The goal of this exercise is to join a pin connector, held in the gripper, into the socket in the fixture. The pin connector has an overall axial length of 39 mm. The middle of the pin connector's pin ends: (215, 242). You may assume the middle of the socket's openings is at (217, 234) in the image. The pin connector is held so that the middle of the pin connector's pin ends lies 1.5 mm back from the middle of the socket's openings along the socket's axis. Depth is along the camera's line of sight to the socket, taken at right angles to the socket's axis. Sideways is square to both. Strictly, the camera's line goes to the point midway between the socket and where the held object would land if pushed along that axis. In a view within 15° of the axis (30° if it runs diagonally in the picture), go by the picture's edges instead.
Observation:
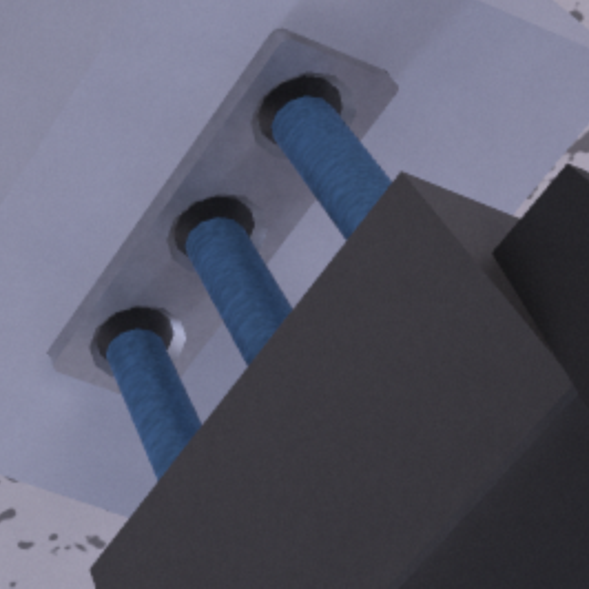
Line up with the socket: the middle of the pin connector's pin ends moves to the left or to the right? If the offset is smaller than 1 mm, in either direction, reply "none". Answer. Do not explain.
none
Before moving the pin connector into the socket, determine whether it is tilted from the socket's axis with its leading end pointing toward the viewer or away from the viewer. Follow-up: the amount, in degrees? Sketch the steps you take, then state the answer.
If it were straight, the pin connector would be seen about 41° from end-on
It's seen about 41° from end-on
Its rear end leans 41 - 41 = 0°
Answer: 0°
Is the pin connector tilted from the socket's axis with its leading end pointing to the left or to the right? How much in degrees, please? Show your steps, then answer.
Leading end at (215, 242)
30 mm back along its center line: (385, 538)
If it were straight, that would be at (385, 538)
The difference has a component of 0.0 px to the right
At about 17.07 px/mm, that's 0.0 / 17.07 = 0.0 mm
Its rear end leans asin(0.0 / 30) = 0° that way
Answer: 0°
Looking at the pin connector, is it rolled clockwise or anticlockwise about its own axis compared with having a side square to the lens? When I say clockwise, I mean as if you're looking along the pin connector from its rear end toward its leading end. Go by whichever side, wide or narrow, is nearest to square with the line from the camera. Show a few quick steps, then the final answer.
Across its leading end, its midline runs from (121, 370) to (319, 100)
Square to the camera, that would run from (53, 319) to (387, 160)
So it's rolled about 34° anticlockwise
Answer: Anticlockwise
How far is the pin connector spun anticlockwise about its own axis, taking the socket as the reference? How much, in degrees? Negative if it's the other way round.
0
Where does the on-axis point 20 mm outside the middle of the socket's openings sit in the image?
(318, 410)
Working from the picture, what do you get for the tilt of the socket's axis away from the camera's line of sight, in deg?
41
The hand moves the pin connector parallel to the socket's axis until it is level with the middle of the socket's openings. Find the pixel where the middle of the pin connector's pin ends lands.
(209, 231)
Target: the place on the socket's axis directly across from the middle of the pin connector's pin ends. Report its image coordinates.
(223, 245)
